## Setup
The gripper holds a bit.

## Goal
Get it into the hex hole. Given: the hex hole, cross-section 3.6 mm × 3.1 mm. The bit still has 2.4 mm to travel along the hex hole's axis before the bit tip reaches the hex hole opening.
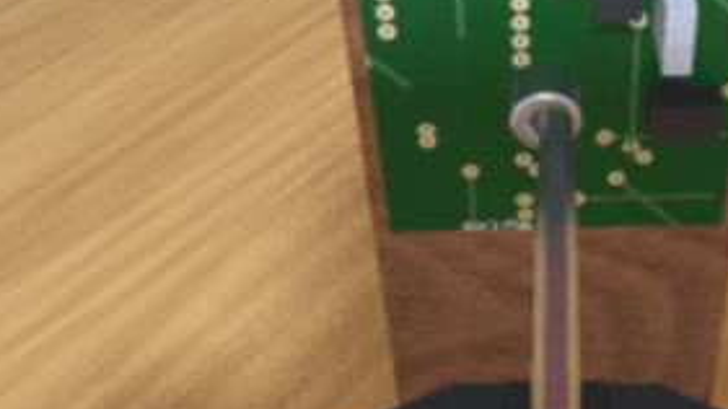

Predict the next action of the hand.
Tilt the bit's rear end 2° right, pivoting on its leading end. Shift the bit 1.0 mm left and 2.4 mm farther from the camera. Then push it straight in.
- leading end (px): (556, 119)
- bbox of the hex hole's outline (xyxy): [528, 111, 563, 137]
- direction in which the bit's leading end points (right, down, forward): [0.00, -0.64, 0.77]
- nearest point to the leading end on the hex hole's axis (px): (546, 140)
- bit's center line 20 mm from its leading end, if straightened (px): (565, 275)
